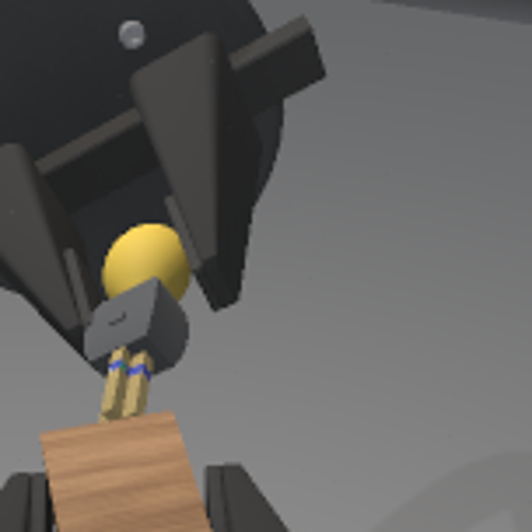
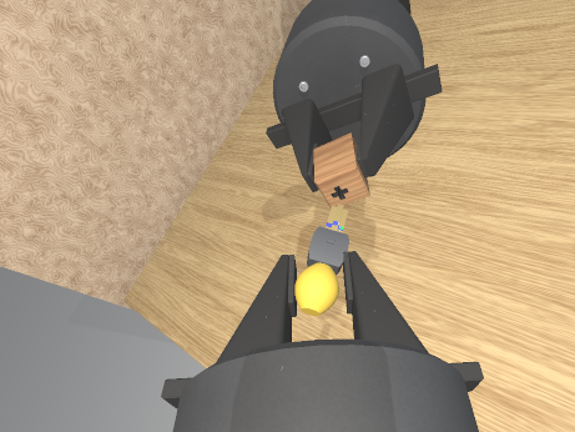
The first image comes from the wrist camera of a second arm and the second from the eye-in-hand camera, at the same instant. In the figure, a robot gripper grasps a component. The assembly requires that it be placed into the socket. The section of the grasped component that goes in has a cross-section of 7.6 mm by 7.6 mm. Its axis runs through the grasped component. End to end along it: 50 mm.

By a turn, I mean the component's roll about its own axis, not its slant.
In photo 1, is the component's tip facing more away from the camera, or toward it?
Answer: Toward
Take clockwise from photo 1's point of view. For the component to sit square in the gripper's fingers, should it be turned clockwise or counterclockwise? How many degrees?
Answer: 10° clockwise
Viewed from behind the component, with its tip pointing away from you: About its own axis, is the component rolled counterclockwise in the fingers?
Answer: No
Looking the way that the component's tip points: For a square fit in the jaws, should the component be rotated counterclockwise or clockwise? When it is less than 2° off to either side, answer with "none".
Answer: Counterclockwise
